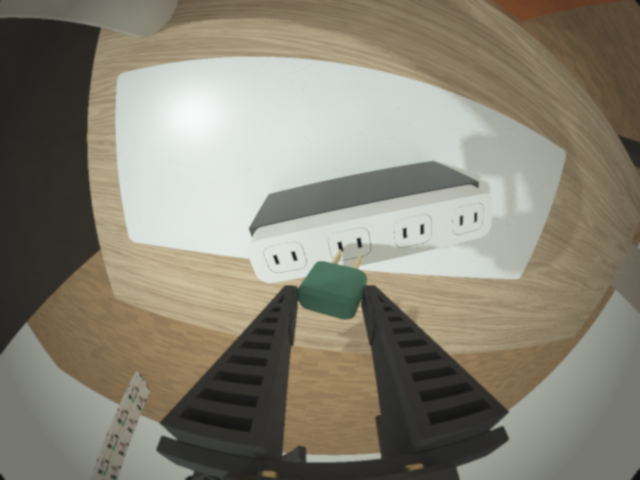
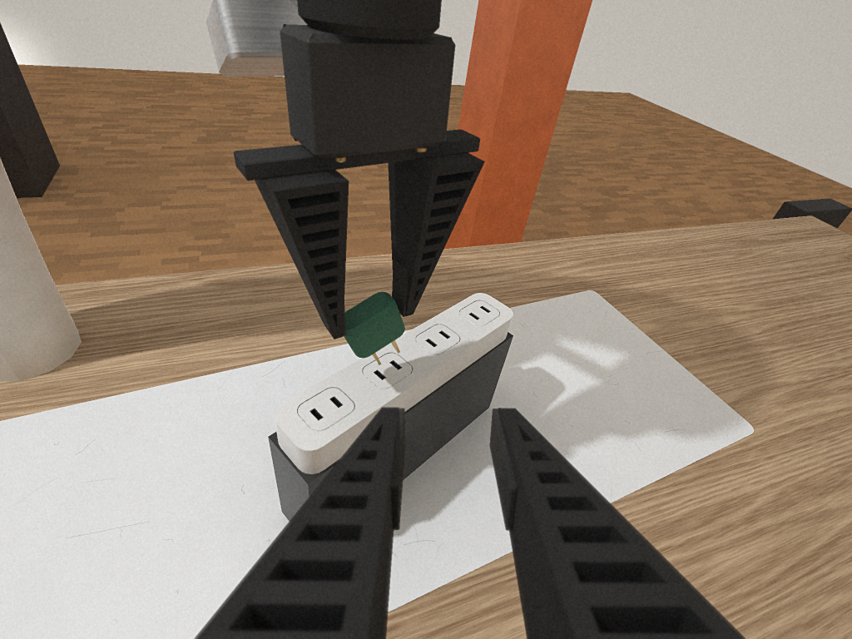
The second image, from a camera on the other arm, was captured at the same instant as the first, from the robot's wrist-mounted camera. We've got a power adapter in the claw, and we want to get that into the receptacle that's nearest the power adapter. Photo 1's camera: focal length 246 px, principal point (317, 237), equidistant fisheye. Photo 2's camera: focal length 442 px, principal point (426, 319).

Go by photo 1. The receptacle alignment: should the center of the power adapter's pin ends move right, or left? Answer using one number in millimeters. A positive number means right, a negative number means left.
+1.6

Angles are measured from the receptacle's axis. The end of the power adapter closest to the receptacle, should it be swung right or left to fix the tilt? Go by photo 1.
It should be swung left.

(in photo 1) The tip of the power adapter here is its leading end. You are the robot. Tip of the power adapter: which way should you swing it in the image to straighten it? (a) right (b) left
b

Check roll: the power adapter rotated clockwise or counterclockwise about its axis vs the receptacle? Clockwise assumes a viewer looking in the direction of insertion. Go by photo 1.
Clockwise

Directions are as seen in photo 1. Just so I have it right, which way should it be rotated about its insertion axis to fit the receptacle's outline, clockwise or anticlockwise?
Anticlockwise

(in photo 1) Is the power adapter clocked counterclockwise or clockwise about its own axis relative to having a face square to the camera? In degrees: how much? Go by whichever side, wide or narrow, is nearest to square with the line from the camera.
Counterclockwise, 18 deg
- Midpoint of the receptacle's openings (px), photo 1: (349, 244)
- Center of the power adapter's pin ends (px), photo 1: (350, 256)
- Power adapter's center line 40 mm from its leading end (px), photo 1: (327, 300)
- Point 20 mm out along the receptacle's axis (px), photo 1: (354, 261)
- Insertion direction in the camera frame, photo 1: [-0.01, -0.46, 0.89]
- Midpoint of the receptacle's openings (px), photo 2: (387, 369)
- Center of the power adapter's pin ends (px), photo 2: (387, 355)
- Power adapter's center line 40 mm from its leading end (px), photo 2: (367, 315)
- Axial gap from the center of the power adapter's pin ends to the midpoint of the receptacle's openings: 13.3 mm
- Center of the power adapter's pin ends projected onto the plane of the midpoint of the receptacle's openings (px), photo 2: (385, 371)
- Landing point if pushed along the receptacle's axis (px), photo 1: (347, 245)

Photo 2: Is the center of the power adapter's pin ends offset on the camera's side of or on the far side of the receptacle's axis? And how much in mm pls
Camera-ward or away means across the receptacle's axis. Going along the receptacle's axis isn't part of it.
Camera's side, 1.2 mm
